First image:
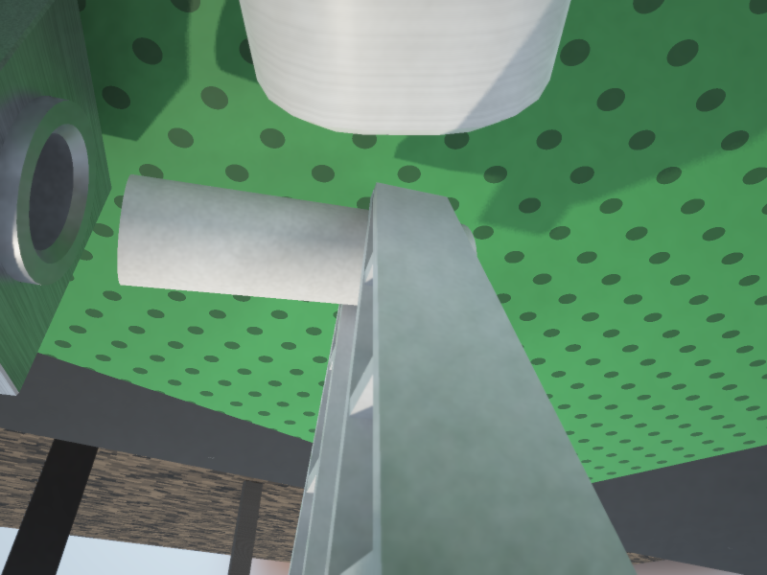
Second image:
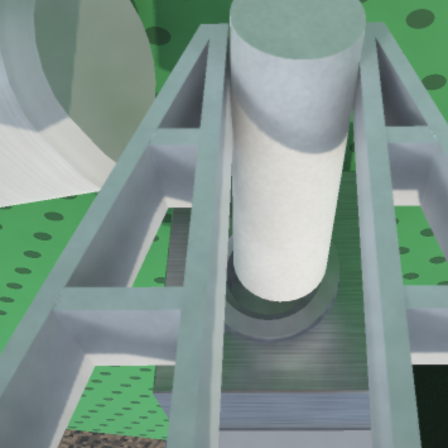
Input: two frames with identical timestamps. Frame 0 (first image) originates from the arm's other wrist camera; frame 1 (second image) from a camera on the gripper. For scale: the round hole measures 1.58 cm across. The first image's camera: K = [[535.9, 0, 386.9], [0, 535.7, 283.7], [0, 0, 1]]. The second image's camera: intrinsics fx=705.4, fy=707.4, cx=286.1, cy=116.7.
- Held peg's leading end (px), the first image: (126, 229)
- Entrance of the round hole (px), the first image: (62, 194)
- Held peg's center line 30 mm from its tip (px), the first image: (336, 254)
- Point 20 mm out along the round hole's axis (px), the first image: (215, 223)
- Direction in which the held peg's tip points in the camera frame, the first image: [-0.94, -0.10, -0.34]
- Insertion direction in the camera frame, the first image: [-0.96, -0.17, -0.21]
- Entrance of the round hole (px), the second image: (269, 267)
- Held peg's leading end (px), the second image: (280, 259)
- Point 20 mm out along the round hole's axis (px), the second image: (264, 213)
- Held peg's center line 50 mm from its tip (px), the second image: (297, 19)
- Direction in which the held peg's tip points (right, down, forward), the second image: [-0.05, 0.69, 0.72]
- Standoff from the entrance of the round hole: 8.6 mm
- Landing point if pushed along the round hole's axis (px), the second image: (281, 280)
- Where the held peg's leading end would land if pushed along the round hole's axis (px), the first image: (59, 217)
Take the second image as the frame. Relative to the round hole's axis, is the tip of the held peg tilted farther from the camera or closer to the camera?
Closer
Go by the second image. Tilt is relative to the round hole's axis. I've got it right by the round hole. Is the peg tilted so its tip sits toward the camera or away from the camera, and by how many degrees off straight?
Tip toward the camera, 7.3°
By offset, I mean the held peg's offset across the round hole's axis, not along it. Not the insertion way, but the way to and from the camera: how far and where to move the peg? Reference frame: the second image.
2.5 mm farther from the camera
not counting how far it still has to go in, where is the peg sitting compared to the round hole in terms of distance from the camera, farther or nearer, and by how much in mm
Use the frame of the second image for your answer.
nearer, 2.5 mm
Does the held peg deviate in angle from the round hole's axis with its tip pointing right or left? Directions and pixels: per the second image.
Left
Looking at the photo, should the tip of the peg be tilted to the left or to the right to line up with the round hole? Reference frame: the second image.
To the right.
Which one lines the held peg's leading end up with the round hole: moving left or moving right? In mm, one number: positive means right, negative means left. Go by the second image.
-1.9
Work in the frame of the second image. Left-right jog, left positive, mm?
1.9 mm
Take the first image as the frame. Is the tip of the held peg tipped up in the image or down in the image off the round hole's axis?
Down
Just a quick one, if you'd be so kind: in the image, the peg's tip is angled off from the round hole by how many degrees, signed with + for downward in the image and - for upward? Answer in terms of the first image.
+3.5°
